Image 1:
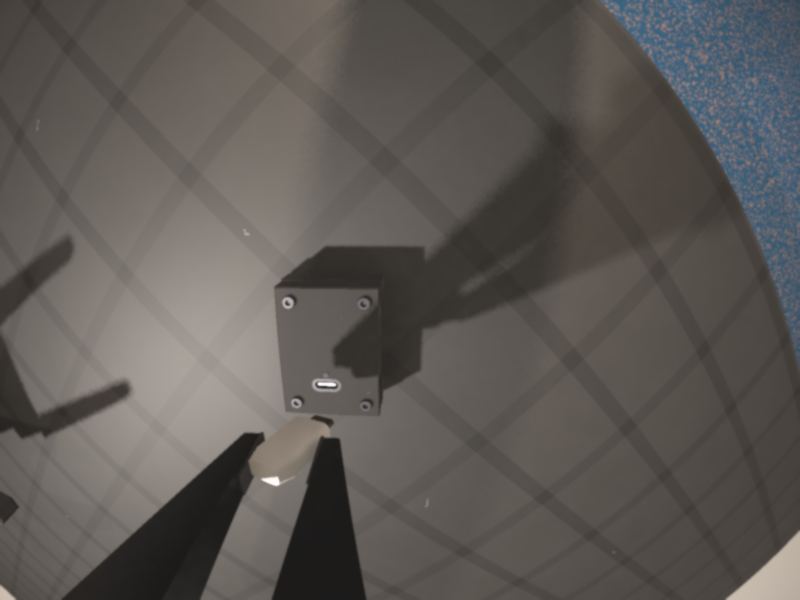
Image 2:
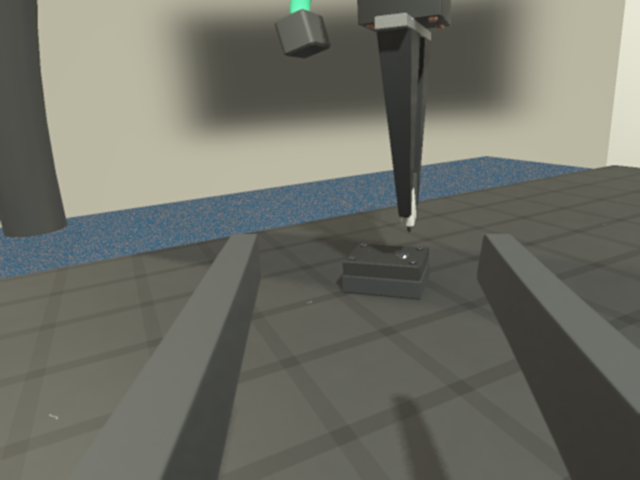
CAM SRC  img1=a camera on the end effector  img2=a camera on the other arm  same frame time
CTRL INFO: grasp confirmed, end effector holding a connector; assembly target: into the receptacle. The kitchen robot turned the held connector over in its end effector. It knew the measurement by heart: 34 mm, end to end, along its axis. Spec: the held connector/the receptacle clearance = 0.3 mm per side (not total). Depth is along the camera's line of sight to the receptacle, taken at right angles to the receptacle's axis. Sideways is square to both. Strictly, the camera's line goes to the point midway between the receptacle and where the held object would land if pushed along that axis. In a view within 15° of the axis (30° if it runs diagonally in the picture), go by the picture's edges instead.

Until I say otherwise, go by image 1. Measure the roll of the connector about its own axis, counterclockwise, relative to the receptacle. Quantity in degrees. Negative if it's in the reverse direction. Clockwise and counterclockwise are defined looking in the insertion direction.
1
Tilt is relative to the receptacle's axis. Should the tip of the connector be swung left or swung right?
It should be swung left.
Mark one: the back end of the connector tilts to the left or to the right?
left
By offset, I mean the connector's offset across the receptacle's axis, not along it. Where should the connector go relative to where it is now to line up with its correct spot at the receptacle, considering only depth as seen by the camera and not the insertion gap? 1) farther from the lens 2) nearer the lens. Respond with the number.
2
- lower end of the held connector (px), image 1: (324, 419)
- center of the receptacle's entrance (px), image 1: (326, 385)
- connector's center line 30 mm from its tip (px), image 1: (270, 466)
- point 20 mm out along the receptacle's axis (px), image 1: (316, 411)
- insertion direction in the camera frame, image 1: [0.00, -0.26, 0.97]
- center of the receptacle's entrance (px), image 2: (404, 255)
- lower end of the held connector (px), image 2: (409, 228)
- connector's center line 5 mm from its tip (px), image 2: (409, 222)
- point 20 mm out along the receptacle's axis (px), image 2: (403, 227)
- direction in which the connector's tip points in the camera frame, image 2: [0.19, 0.78, 0.60]
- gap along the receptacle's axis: 18.8 mm
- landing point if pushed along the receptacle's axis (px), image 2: (410, 255)
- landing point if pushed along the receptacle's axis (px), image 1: (332, 393)
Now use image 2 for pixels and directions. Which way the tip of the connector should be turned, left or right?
It should be turned to the left.
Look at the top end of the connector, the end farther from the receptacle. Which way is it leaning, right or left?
Left
